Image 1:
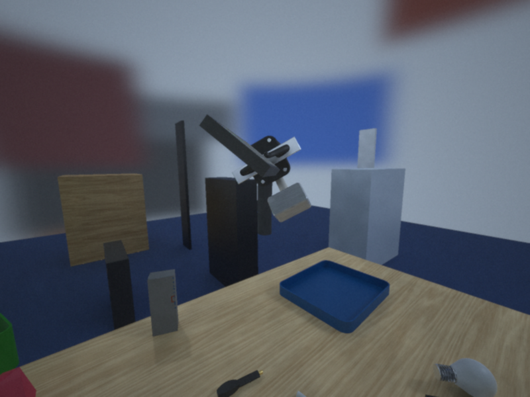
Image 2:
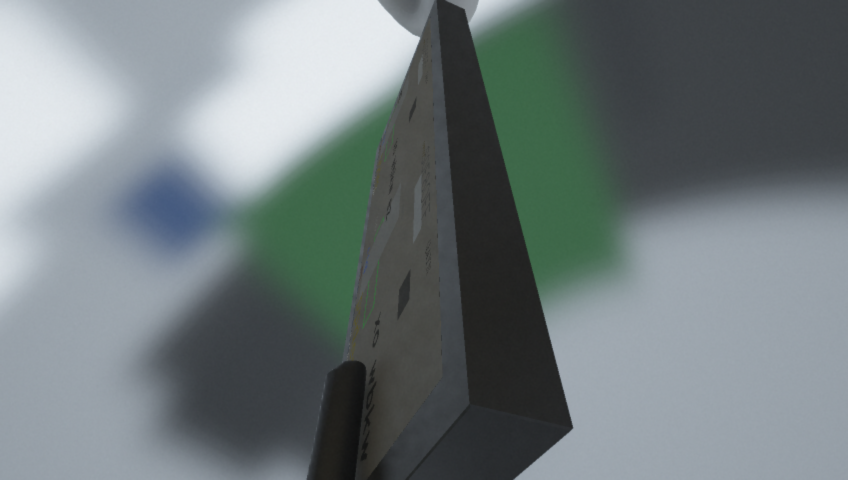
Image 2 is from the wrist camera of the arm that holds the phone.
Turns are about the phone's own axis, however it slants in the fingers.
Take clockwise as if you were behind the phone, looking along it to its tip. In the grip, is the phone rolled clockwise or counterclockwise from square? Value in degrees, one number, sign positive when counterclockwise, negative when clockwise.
-22
